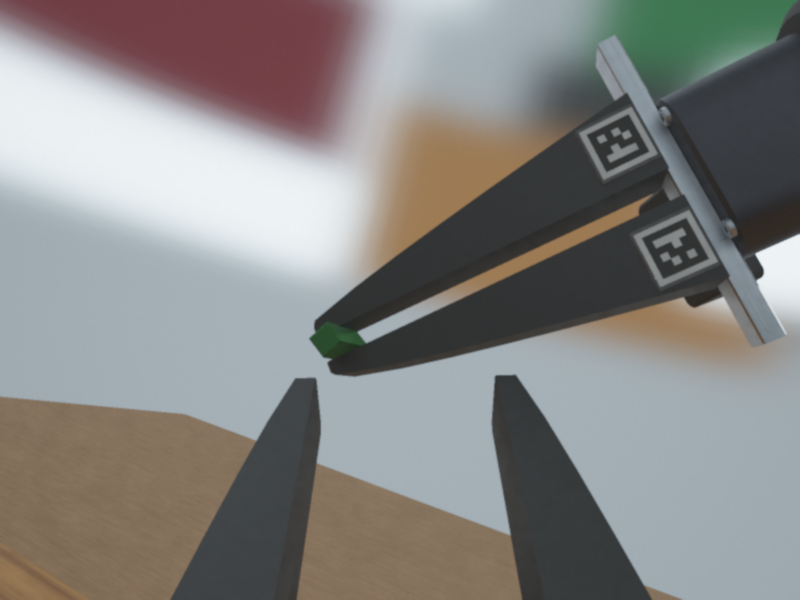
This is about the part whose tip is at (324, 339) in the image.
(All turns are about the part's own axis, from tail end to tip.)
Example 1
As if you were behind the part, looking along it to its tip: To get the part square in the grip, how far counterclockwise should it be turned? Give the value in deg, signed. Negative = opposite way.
17
